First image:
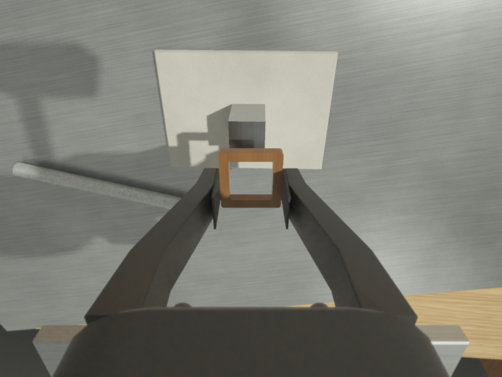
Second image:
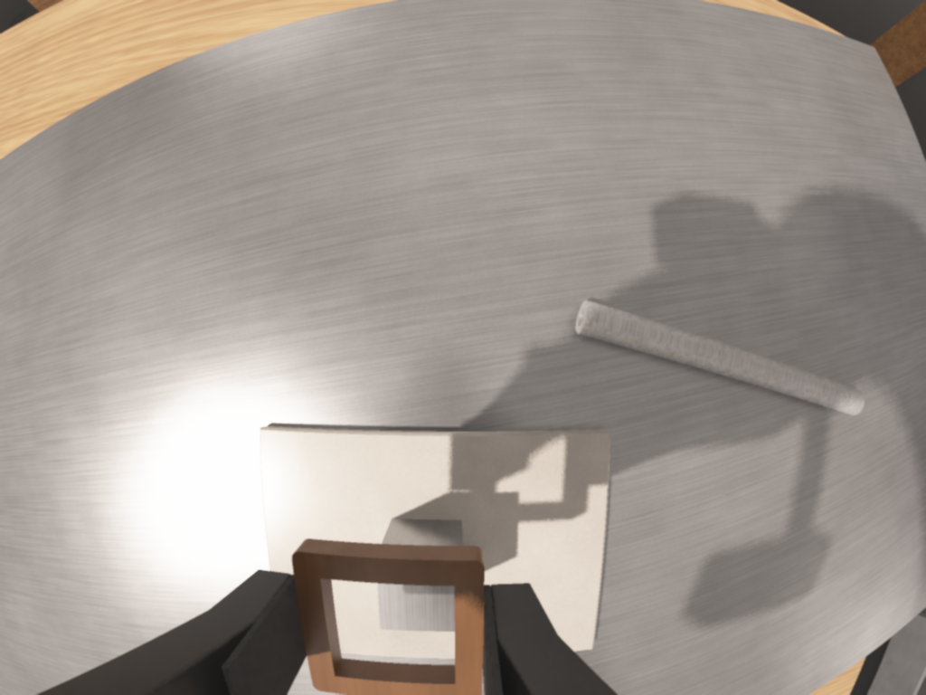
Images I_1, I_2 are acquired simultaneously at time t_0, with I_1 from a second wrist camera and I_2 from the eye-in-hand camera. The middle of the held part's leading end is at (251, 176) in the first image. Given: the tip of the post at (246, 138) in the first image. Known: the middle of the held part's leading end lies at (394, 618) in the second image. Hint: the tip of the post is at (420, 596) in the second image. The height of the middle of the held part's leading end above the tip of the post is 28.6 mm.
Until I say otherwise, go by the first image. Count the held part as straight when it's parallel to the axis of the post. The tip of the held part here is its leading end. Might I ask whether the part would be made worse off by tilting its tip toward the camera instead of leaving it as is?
No

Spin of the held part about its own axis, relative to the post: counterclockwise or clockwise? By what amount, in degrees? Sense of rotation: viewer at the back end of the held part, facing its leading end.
counterclockwise, 0.3°

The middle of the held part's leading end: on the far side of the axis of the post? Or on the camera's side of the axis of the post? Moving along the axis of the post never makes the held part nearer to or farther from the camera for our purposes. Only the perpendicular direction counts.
far side

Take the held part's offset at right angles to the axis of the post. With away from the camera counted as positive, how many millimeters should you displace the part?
-9.7 mm

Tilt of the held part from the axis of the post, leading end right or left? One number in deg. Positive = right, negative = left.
-1.3
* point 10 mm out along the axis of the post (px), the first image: (246, 145)
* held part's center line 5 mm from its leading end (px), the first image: (251, 180)
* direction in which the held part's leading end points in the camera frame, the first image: [0.00, -0.50, 0.87]
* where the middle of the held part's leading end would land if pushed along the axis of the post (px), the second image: (407, 562)
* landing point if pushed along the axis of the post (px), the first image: (252, 153)

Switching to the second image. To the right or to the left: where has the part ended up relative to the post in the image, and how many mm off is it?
To the left, 5.0 mm

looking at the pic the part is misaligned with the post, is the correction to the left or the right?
to the right
